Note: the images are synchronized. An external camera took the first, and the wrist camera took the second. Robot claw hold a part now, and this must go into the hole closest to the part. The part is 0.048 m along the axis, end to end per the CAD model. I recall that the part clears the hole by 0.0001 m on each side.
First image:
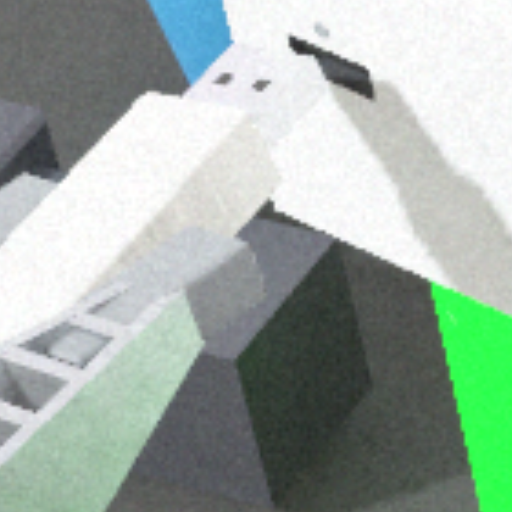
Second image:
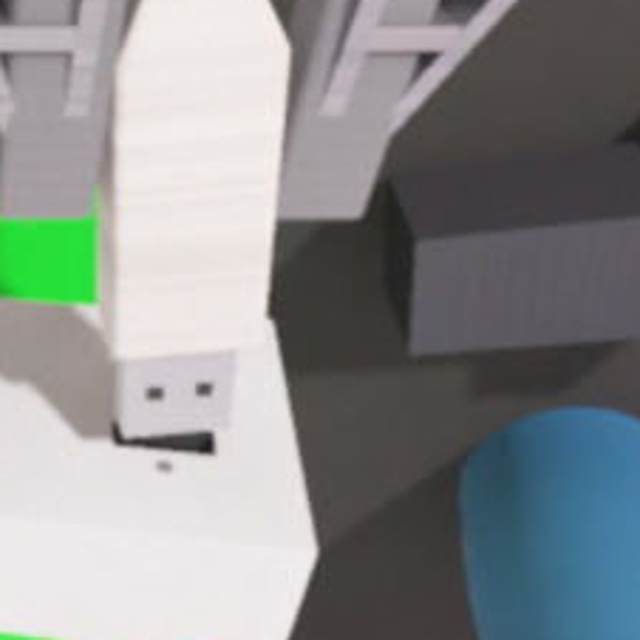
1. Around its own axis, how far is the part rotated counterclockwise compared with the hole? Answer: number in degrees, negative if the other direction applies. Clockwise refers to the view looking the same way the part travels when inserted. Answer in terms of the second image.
11
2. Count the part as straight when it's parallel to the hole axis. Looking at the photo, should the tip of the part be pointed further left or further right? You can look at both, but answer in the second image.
It should be pointed further left.
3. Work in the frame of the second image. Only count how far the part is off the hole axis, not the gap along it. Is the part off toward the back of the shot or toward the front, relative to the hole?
Toward the front
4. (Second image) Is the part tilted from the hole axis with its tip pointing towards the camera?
Yes
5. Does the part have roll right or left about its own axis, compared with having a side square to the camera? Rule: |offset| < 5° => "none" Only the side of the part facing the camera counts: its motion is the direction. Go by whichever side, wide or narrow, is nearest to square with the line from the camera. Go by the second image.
Right
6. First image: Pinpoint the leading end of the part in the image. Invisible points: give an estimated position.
(281, 64)
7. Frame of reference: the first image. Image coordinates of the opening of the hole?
(331, 67)
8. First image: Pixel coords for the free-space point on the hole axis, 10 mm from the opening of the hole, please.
(268, 115)
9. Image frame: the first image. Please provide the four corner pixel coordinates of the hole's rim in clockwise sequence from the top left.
(285, 31), (368, 68), (376, 102), (294, 66)
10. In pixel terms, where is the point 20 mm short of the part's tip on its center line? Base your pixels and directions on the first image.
(171, 183)
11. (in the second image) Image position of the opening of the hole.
(163, 438)
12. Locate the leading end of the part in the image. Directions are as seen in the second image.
(172, 422)
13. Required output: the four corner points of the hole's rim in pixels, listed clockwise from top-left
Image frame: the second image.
(111, 420), (214, 430), (217, 457), (111, 446)
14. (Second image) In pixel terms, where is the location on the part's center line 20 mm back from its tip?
(179, 264)
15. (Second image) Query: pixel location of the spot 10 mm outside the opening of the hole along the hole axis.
(176, 373)
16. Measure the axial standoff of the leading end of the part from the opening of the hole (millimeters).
7
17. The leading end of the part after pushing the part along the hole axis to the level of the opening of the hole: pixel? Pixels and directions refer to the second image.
(164, 465)
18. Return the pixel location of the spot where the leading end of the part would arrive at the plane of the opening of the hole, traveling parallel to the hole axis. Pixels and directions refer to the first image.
(323, 33)
